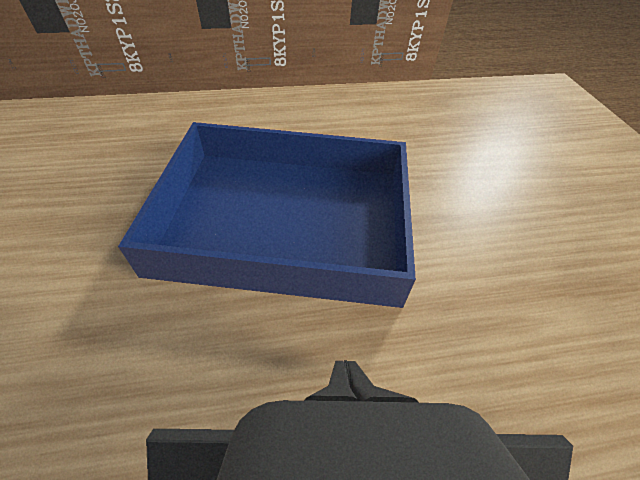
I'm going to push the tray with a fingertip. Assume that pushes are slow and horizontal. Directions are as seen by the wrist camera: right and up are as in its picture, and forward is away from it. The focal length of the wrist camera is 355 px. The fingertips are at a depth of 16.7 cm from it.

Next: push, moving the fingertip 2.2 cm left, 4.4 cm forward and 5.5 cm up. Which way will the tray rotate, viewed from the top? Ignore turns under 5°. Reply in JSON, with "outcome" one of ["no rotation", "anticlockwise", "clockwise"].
{"outcome": "no rotation"}
